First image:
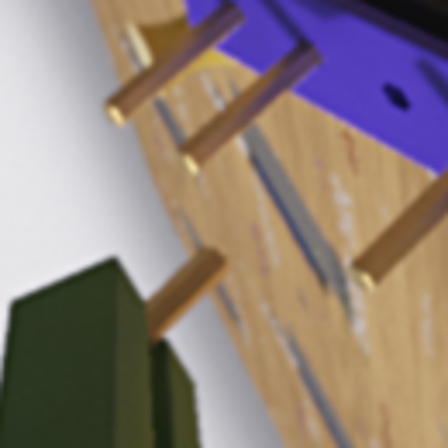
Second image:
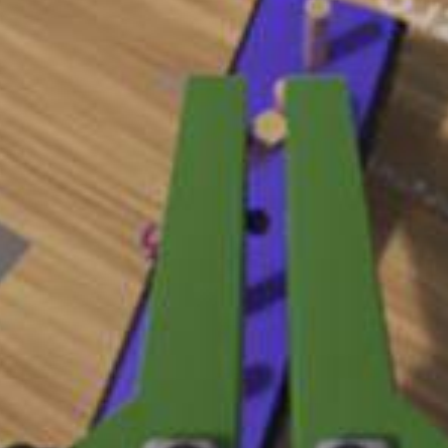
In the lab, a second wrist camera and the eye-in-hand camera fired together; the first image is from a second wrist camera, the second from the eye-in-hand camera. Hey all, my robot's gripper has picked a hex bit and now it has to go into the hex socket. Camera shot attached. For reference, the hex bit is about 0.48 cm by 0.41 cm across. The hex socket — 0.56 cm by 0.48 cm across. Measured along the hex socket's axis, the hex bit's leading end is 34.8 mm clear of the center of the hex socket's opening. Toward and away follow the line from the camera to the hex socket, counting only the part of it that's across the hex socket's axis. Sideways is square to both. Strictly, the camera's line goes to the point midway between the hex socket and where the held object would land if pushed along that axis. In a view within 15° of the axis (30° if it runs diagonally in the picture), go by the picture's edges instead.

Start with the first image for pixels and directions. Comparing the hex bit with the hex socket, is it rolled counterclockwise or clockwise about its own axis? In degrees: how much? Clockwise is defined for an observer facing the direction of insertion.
20 degrees counterclockwise
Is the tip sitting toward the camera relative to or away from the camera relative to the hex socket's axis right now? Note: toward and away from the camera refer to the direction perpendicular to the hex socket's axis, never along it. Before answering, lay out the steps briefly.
The first image: tip at (217, 258), hex socket at (396, 96)
The second image: tip at (253, 159), hex socket at (257, 221)
Let g be the gap along the axis, d the offset away from the first image's camera, and s the offset downward in the first image
s ≈ -0.5 mm
In the first image it looks 31.3 mm out along the axis: 0.88 g + 0.47 d = 31.3
In the second image it looks 9.3 mm out along the axis: 0.23 g + 0.82 d - 0.52 s = 9.3
Solving: g = 34.9 mm, d = 1.2 mm
So: Away
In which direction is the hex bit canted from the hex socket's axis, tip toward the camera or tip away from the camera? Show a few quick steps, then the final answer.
If it were straight, the hex bit would be seen about 72° from end-on
It's seen about 62° from end-on
Its back end leans 72 - 62 = 10° toward the camera, so its tip points away from the camera
So: Away
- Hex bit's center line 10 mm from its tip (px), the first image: (166, 306)
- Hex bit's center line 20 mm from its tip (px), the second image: (264, 140)
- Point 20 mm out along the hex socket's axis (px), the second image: (256, 192)
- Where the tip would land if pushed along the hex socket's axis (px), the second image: (255, 214)
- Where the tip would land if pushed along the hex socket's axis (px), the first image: (390, 97)
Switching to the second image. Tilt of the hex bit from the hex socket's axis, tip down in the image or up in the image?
Up
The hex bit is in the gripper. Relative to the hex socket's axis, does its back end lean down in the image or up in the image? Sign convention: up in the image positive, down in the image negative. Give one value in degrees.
-9
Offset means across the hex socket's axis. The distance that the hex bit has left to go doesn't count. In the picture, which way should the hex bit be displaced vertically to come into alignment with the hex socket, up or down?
Down
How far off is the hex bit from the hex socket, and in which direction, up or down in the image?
1.3 mm up
